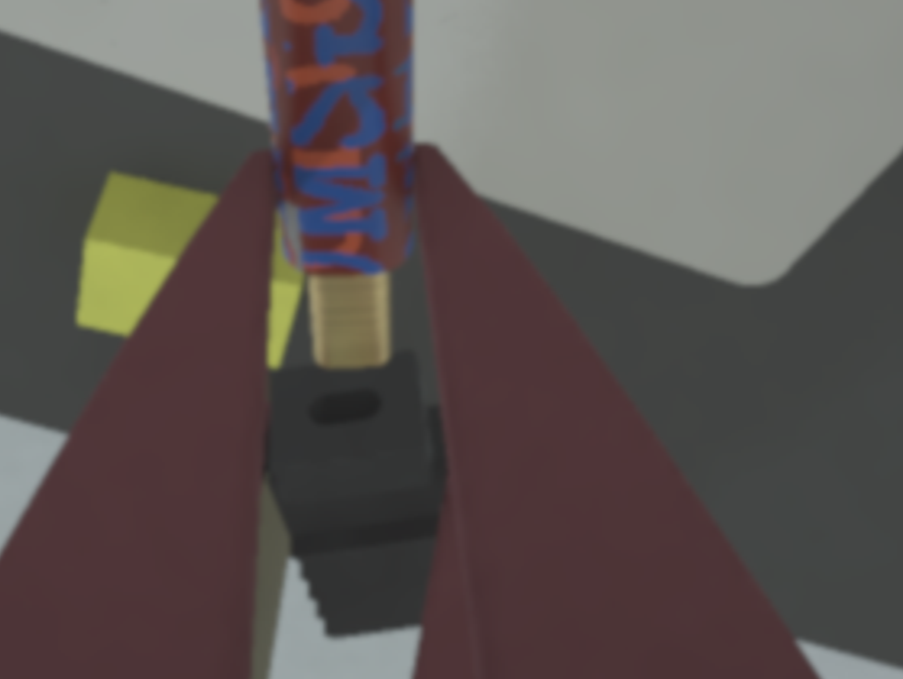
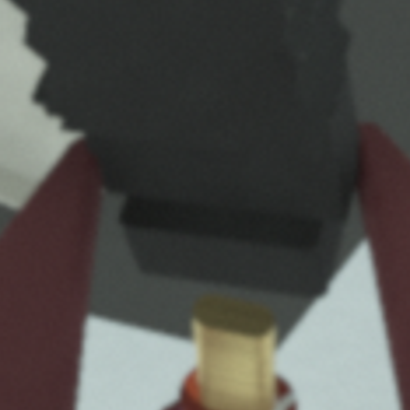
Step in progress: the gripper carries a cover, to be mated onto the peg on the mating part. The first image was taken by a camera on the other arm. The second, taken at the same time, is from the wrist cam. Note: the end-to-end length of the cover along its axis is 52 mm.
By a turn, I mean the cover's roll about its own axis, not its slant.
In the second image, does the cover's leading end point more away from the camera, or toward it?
away
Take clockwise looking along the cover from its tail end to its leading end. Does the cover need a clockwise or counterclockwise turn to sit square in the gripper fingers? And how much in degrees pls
17 deg counterclockwise
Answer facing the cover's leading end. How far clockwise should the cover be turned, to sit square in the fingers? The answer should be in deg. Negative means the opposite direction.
17
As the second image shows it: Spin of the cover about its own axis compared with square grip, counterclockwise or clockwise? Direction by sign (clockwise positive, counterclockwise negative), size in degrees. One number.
17
